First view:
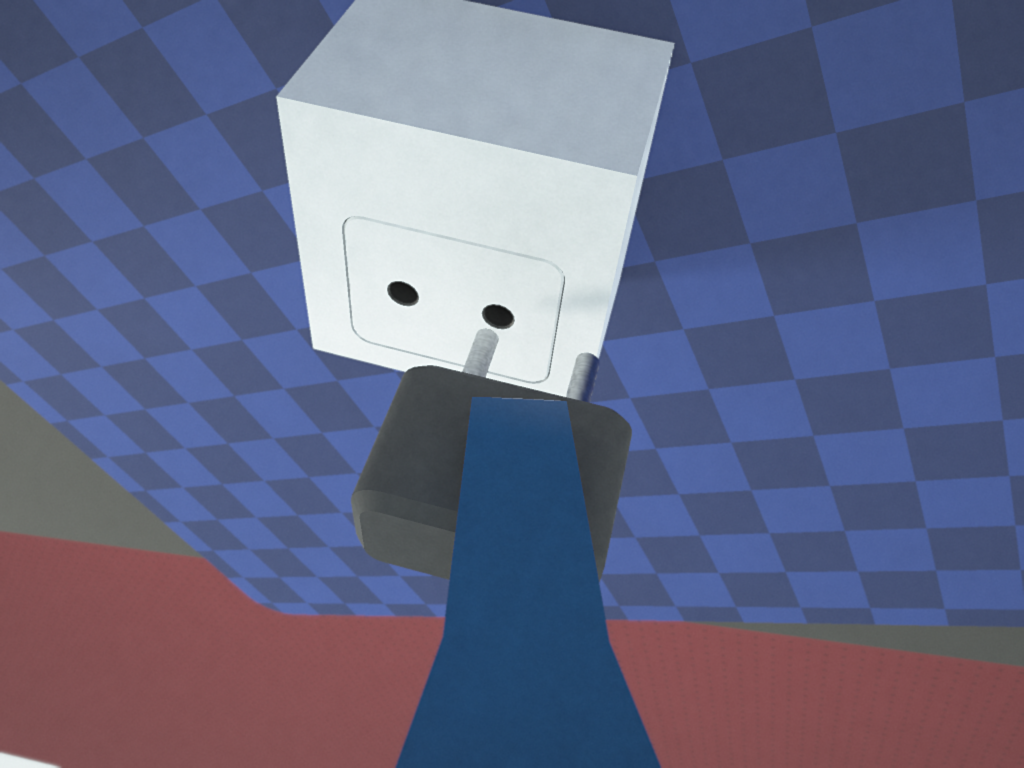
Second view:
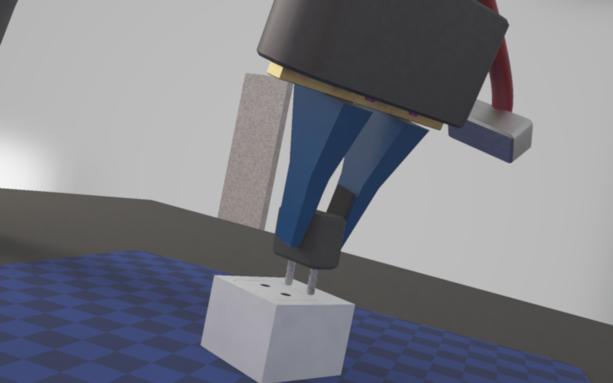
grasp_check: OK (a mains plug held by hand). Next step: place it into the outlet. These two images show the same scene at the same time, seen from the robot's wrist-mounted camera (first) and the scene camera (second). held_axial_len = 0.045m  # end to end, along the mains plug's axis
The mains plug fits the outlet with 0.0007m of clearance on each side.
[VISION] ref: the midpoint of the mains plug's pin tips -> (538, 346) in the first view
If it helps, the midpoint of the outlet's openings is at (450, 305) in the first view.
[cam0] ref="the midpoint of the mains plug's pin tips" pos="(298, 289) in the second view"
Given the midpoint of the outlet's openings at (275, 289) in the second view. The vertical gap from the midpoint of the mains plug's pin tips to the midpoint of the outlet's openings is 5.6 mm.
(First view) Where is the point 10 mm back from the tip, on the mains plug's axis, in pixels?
(525, 388)

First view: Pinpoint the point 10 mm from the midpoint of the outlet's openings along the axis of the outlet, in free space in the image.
(434, 341)

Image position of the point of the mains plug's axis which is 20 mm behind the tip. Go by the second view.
(304, 254)

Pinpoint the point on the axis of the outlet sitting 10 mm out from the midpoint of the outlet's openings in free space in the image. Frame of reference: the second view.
(278, 273)

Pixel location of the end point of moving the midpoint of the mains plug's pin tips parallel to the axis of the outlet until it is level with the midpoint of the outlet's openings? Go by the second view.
(296, 299)

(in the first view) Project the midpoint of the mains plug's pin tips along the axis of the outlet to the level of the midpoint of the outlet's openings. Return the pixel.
(545, 325)

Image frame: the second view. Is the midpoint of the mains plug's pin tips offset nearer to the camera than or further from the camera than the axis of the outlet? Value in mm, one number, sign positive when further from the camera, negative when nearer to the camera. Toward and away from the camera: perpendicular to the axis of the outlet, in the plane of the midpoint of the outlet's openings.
-13.2

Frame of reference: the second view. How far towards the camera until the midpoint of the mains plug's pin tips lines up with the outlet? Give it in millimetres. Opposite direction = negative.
-13.2

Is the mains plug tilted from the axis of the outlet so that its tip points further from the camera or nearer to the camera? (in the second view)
Further

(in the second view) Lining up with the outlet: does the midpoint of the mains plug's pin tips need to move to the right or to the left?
Left

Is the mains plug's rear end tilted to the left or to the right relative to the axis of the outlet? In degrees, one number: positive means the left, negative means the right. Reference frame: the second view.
2

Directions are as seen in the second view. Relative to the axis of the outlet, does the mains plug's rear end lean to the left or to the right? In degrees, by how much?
2° left
